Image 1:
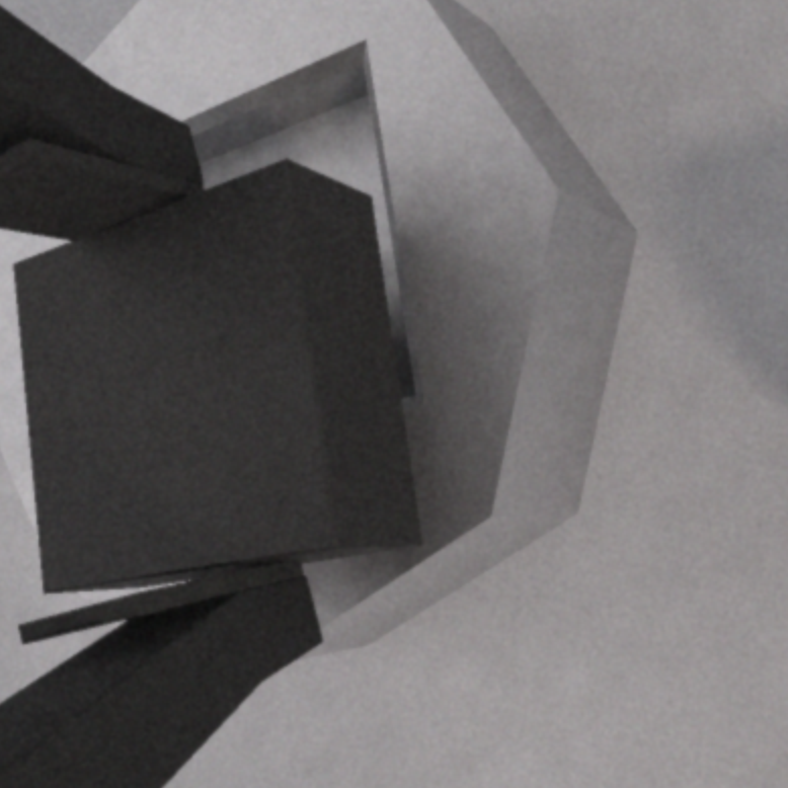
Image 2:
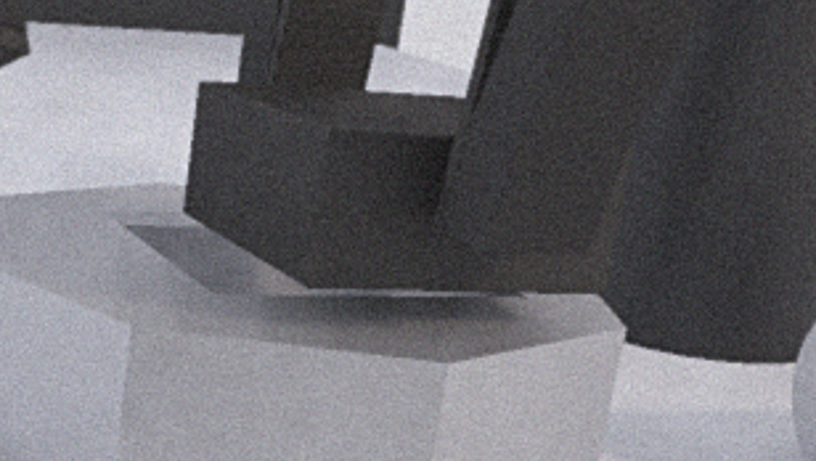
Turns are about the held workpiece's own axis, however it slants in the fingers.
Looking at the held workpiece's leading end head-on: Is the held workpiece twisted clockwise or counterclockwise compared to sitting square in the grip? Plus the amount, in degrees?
counterclockwise, 5°

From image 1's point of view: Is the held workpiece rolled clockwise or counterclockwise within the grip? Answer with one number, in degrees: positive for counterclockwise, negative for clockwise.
-5

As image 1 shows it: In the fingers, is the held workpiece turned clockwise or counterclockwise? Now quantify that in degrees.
clockwise, 5°

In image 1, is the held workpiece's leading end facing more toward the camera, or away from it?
away

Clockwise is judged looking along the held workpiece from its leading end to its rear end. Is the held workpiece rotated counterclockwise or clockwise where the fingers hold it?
counterclockwise
